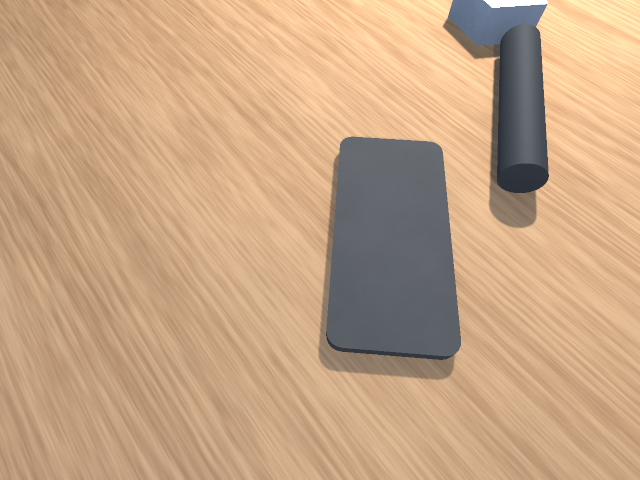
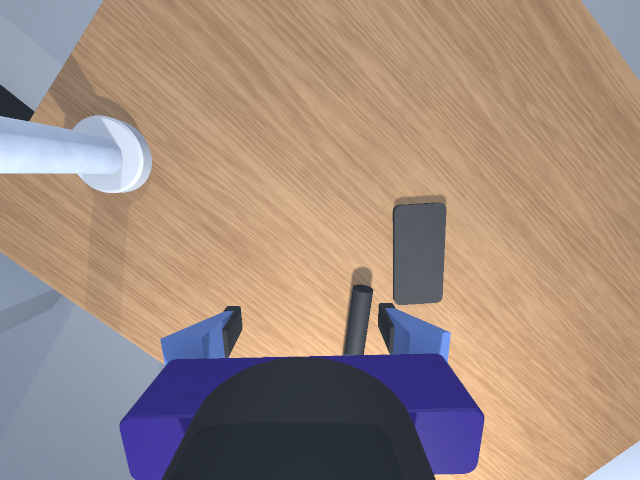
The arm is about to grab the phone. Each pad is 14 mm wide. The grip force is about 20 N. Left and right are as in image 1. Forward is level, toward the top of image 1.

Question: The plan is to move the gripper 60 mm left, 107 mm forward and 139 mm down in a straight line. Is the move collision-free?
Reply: Yes.
